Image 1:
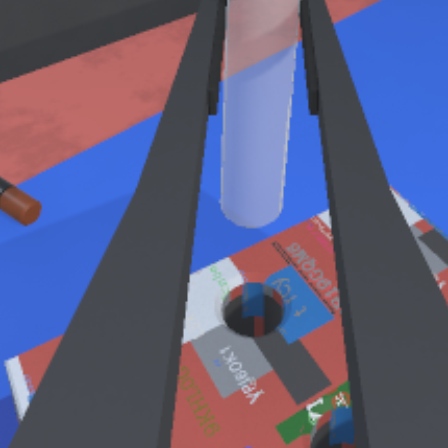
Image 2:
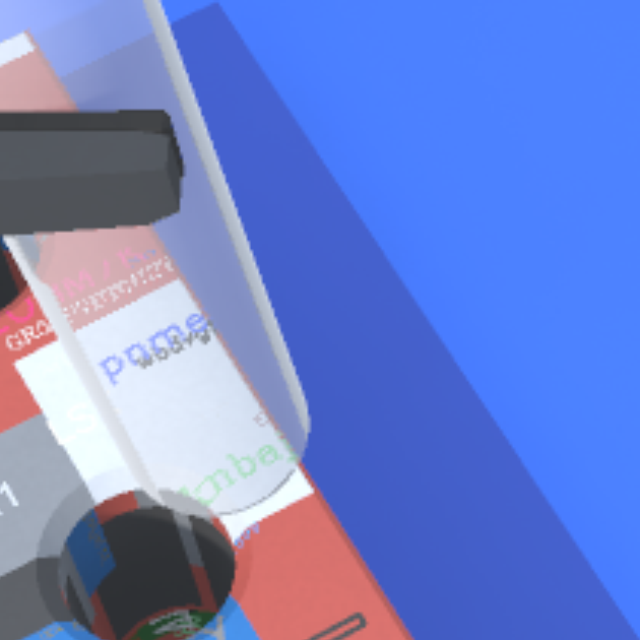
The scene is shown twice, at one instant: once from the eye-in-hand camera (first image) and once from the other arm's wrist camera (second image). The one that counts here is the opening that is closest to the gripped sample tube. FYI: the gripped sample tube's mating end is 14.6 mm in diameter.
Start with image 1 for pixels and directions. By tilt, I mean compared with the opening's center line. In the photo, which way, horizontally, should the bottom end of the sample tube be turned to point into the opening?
Right
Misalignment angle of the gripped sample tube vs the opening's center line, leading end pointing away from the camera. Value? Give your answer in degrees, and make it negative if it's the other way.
+3.6
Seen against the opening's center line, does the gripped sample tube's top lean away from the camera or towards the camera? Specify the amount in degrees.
3.6° towards
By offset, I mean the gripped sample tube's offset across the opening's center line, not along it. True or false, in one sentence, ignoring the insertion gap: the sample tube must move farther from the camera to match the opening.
False, it must not move farther from the camera.
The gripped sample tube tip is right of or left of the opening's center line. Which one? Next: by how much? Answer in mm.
0.3 mm left
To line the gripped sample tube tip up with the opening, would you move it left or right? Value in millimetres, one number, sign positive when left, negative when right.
-0.3
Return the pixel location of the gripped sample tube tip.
(251, 206)
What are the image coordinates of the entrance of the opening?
(253, 303)
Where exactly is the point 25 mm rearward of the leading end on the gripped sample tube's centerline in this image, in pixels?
(256, 122)
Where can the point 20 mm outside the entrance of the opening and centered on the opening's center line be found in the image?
(252, 239)
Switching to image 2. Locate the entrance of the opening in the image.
(144, 559)
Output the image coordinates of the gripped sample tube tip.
(217, 434)
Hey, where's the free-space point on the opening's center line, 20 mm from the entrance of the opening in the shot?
(103, 447)
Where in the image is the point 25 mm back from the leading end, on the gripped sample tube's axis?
(145, 275)
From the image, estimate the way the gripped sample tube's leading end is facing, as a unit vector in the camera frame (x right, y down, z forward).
[0.06, 0.27, 0.96]
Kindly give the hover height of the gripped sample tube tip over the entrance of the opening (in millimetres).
21.3
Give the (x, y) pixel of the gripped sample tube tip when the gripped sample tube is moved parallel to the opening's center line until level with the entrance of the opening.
(250, 555)
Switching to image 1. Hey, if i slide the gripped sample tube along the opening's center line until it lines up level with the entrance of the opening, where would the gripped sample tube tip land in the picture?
(251, 272)
